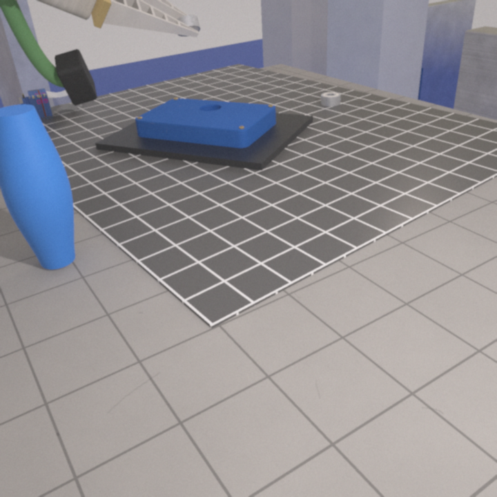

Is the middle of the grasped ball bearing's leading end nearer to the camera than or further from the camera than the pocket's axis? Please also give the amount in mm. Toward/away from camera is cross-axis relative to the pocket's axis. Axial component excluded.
Can't tell exactly from this view: probably between 11.0 mm nearer and 4.0 mm further. A closer look or another angle would help.
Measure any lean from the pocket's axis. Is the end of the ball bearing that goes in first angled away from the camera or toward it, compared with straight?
toward
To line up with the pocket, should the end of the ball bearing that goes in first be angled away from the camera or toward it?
away
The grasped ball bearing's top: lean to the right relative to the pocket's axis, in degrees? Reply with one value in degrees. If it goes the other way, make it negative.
-9
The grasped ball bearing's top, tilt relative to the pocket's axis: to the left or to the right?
left
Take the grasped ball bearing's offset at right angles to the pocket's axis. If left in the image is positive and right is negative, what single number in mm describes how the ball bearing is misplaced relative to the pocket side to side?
+12.9 mm
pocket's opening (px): (210, 107)
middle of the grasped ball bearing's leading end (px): (188, 31)
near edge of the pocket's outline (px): (210, 110)
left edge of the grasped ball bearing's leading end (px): (177, 34)
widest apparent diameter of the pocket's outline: 22 px
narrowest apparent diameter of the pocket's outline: 6 px
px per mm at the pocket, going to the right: 1.0
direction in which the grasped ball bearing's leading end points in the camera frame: [0.25, 0.97, 0.04]
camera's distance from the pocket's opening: 54.3 cm
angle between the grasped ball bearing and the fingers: 70°
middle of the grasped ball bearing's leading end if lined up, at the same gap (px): (202, 28)
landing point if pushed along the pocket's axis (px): (197, 110)
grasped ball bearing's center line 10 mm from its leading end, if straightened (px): (187, 19)
